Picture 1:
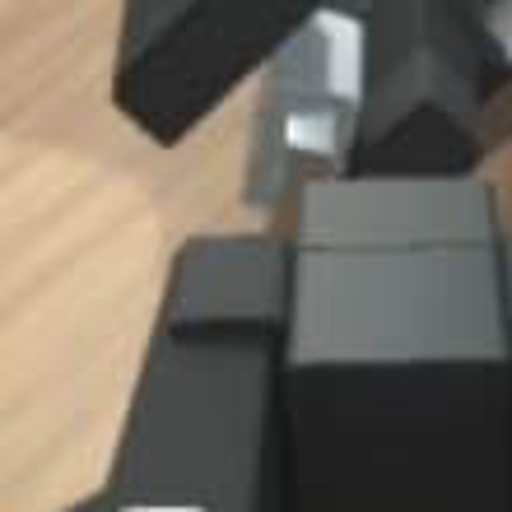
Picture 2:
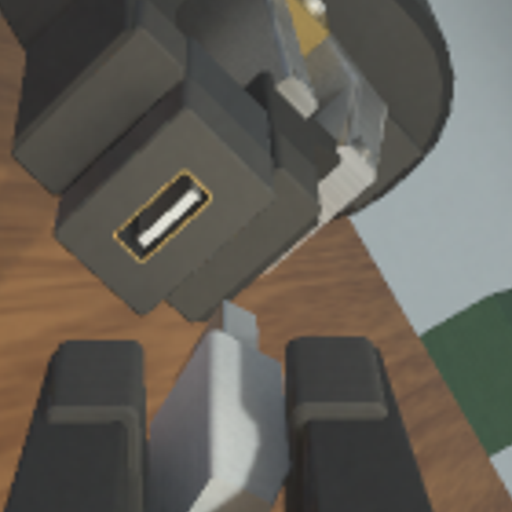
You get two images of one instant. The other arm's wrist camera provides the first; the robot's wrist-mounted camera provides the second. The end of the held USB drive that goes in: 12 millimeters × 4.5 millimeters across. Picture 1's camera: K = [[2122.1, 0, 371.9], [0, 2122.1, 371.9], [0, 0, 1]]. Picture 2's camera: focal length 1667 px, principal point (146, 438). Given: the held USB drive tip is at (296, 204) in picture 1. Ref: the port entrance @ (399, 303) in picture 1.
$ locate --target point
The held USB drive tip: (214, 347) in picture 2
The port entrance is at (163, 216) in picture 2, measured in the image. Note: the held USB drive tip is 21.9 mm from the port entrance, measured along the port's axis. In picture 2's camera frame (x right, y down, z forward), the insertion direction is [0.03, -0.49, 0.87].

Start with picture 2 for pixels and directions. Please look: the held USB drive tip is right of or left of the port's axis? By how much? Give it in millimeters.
right, 6.6 mm
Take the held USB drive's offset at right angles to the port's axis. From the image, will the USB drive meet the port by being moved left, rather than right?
Yes
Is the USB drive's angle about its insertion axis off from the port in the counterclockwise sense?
Yes.
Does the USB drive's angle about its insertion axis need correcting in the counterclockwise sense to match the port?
No.
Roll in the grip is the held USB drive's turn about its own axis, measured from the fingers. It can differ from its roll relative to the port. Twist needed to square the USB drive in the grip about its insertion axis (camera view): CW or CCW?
CCW
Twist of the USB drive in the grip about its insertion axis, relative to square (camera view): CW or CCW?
CW
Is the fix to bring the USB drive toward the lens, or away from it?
Toward the lens, 7.3 mm.
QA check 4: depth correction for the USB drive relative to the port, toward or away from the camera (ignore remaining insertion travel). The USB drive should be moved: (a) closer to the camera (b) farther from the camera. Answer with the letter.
a
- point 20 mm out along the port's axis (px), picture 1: (396, 205)
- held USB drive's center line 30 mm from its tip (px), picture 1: (304, 86)
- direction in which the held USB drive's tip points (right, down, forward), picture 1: [0.00, 0.50, -0.87]
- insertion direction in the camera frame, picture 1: [0.00, 0.50, -0.87]
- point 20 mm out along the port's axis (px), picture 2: (159, 281)
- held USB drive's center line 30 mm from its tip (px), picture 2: (216, 479)
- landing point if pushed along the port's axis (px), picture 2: (213, 270)
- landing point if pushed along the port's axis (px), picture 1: (288, 311)
